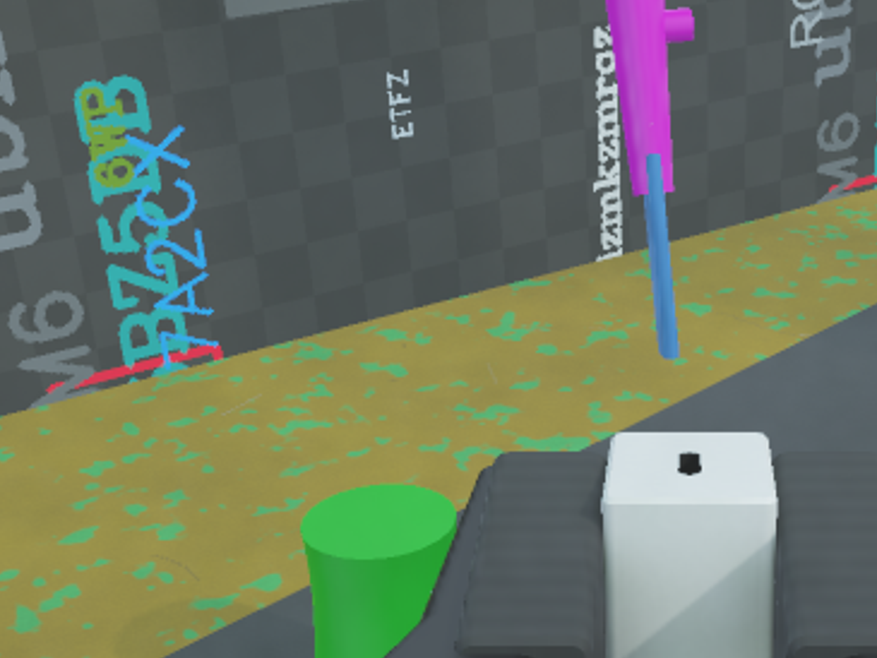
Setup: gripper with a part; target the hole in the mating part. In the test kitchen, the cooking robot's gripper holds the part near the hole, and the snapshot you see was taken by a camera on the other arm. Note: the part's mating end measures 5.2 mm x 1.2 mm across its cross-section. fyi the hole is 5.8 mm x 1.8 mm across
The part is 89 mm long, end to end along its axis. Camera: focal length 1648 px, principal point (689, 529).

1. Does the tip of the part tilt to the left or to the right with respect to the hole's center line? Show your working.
Tip at (669, 355)
20 mm back along its center line: (644, 97)
If it were straight, that would be at (667, 97)
The difference has a component of 24.1 px to the left
At about 13.09 px/mm, that's 24.1 / 13.09 = 1.8 mm
Its back end leans asin(1.8 / 20) = 5° that way, so its tip points to the right
=> Right

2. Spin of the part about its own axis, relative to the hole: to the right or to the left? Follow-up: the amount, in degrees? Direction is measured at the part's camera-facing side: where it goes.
Right, 8°

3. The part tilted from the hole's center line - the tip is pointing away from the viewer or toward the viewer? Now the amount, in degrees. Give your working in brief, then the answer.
If it were straight, the part would be seen about 75° from end-on
It's seen about 83° from end-on
Its back end leans 83 - 75 = 8° away from the viewer, so its tip points toward the viewer
=> Toward, 8°

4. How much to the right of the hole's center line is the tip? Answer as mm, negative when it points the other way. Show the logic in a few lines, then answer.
Tip at (669, 355), hole at (689, 463)
Gap along the axis ≈ 7.9 mm
Pushed straight in, it lands at (669, 449)
Its miss has a component of 20.1 px to the left
Scale that way ≈ 12.41 px/mm
Offset = 20.1 / 12.41 = 1.6 mm
=> -1.6

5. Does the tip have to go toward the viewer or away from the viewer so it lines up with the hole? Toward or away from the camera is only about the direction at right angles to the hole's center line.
Toward

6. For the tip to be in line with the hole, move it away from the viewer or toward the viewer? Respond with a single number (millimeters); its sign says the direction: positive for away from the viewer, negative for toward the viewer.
-3.5

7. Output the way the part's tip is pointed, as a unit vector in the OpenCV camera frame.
[0.09, 0.97, 0.23]

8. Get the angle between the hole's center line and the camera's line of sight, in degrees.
72°
